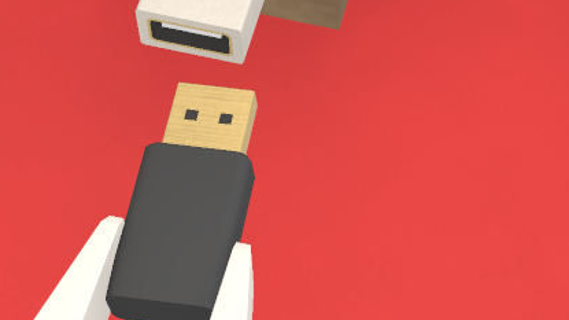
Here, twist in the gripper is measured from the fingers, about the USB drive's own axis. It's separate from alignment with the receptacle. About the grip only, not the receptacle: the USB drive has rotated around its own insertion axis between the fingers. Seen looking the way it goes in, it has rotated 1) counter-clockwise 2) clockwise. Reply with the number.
1
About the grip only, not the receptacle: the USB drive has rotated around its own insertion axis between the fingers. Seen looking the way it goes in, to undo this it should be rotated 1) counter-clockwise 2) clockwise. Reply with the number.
2
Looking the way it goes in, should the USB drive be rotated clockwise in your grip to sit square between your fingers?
Yes
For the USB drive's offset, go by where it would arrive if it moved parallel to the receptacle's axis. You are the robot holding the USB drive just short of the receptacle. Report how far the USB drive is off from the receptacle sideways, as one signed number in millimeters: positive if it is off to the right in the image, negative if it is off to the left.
+7 mm
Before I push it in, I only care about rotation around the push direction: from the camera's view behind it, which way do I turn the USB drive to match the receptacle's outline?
Clockwise
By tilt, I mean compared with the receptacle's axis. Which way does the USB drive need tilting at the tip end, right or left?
Right
